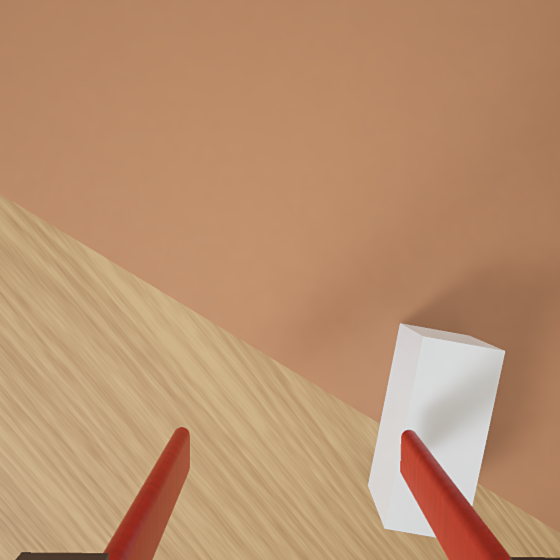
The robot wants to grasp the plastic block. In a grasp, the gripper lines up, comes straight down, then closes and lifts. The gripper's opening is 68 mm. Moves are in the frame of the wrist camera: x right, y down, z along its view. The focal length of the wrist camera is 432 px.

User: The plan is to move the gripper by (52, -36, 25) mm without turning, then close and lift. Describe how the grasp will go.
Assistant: It's held firmly, and lifts cleanly.

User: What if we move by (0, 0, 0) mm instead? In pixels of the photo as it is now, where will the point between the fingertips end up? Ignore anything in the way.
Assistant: (295, 452)

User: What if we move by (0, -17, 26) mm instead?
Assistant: (292, 380)
